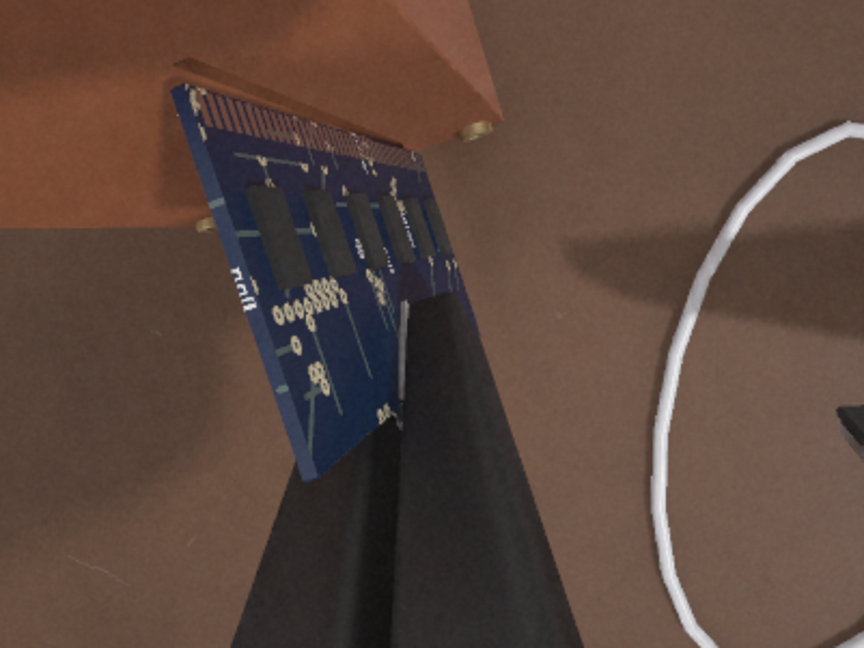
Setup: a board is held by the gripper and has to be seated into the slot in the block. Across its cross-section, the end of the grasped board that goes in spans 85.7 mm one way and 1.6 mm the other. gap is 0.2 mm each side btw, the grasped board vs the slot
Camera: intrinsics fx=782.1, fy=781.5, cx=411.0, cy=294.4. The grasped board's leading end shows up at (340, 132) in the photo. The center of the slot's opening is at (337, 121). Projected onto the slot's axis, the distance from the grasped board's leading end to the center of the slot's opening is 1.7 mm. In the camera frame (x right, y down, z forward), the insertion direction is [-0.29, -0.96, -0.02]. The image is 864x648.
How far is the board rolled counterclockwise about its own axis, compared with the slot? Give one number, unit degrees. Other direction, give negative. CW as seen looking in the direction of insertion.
1
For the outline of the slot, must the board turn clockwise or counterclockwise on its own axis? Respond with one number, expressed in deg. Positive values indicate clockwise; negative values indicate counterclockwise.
1
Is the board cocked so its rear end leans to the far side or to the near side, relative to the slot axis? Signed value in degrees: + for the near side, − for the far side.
0
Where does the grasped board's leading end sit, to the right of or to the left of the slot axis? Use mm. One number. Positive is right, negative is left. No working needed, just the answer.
0.0
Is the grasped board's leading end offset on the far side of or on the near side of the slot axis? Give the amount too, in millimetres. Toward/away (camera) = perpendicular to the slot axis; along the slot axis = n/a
0.0 mm
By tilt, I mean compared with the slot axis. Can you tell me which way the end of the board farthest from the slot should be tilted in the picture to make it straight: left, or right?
Left
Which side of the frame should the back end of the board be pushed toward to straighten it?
Left
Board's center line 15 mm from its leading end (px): (374, 232)
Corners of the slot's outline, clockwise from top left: (179, 68), (198, 60), (412, 147), (402, 150)
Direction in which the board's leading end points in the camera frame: [-0.32, -0.95, -0.01]
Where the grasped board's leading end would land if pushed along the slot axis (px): (337, 121)
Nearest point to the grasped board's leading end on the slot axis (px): (340, 132)
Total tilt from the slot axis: 2°
